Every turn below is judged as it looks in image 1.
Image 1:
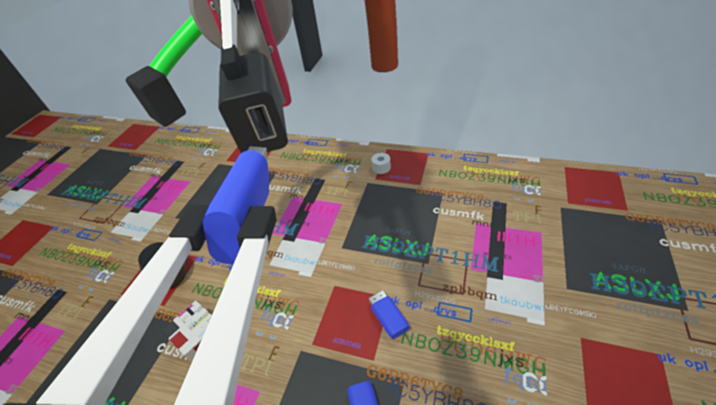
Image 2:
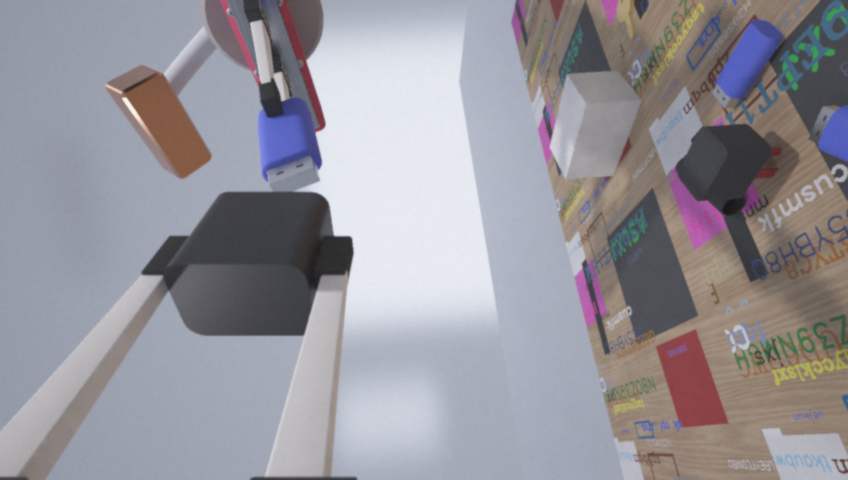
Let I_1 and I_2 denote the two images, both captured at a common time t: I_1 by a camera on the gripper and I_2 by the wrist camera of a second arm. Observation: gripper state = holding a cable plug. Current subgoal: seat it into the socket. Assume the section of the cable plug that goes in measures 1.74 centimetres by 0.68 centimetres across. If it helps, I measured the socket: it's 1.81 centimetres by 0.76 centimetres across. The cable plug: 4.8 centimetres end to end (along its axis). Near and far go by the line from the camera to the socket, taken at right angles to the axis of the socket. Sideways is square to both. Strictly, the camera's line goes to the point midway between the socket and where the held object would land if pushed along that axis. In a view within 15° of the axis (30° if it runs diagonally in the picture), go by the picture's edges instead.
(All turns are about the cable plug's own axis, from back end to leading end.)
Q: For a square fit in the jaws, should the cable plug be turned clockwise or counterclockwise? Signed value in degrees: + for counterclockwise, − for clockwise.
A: 5
